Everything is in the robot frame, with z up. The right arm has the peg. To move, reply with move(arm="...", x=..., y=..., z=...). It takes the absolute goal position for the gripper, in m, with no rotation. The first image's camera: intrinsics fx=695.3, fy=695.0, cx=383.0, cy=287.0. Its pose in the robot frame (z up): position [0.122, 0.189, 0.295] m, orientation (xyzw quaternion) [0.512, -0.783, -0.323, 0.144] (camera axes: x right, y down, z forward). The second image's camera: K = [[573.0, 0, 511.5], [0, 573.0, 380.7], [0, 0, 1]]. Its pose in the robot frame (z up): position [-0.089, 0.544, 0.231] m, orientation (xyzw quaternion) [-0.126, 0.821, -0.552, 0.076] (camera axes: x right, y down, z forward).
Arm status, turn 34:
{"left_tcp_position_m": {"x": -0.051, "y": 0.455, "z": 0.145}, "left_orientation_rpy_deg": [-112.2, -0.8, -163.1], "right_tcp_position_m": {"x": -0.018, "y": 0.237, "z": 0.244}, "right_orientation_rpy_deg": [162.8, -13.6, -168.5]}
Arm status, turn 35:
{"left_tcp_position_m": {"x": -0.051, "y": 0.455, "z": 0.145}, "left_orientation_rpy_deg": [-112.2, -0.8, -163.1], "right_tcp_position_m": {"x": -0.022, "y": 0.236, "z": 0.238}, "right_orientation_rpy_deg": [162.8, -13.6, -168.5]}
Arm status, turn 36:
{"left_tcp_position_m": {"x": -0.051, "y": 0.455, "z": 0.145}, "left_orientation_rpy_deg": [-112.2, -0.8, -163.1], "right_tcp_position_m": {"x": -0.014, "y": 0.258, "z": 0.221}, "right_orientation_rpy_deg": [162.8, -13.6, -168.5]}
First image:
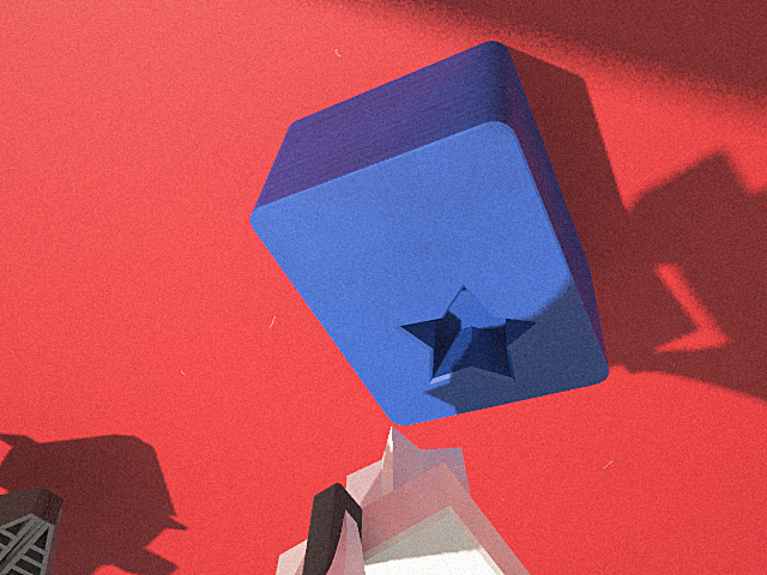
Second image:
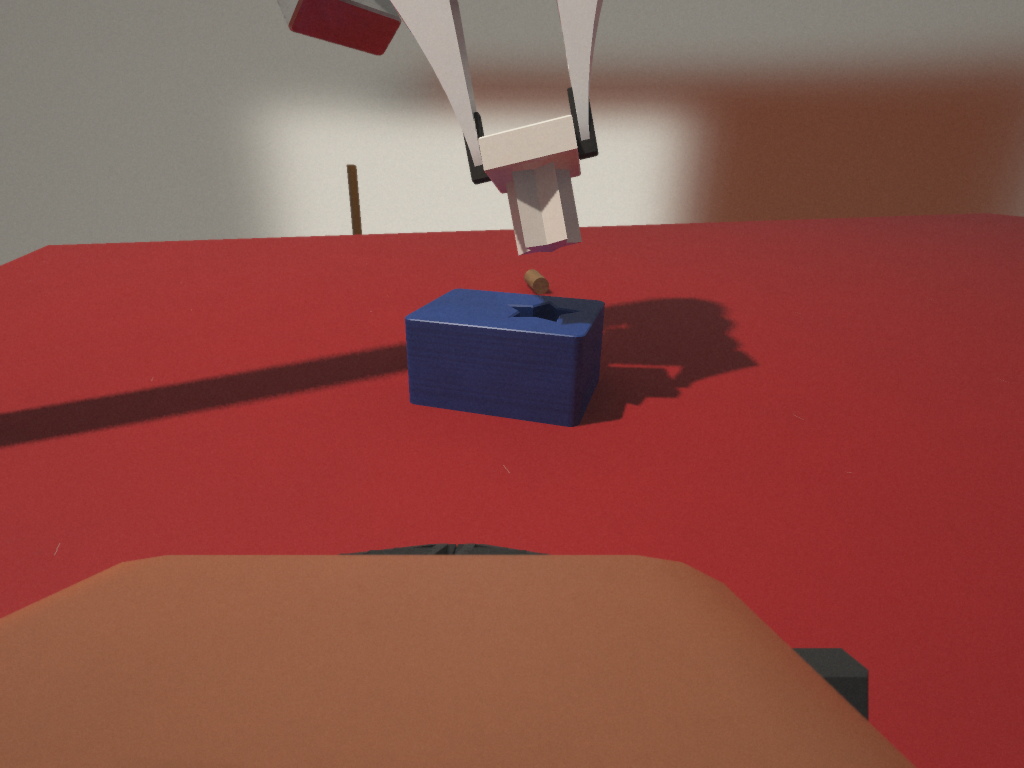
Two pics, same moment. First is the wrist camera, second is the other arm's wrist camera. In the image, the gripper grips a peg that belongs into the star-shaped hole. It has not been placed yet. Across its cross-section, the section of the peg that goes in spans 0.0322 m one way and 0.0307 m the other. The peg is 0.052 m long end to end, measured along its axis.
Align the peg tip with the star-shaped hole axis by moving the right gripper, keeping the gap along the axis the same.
move(arm="right", x=-0.006, y=0.238, z=0.221)
